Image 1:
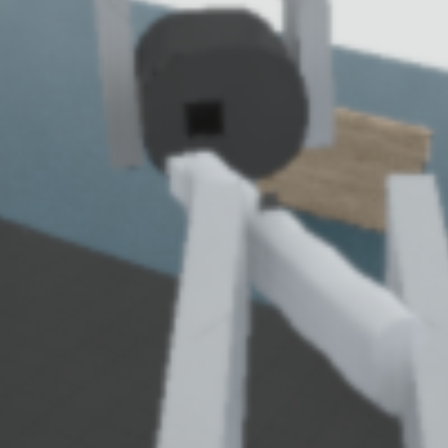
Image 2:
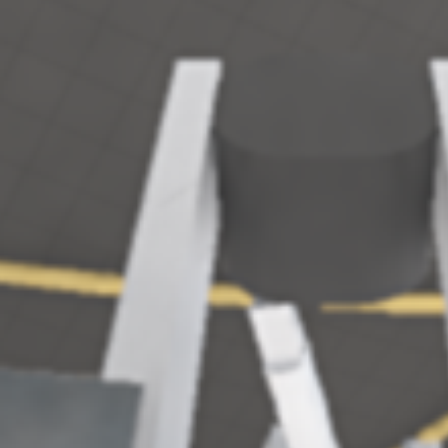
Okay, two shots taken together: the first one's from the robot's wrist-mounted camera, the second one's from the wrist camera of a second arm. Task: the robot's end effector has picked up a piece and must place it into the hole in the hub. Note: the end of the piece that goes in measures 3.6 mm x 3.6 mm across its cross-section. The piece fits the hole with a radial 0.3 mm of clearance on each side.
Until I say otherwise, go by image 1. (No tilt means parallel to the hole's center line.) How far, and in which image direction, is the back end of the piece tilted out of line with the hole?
12° to the right
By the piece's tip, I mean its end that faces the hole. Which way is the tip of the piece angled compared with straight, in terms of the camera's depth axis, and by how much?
Away from the camera, 5°
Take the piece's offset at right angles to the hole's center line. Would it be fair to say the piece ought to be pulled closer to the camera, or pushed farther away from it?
pulled
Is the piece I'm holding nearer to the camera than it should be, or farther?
It's farther than it should be.
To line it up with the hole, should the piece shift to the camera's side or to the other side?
the camera's side
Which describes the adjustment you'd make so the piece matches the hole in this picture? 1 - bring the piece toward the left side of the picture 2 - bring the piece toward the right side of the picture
2
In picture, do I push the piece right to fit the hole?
Yes
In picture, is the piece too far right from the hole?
No
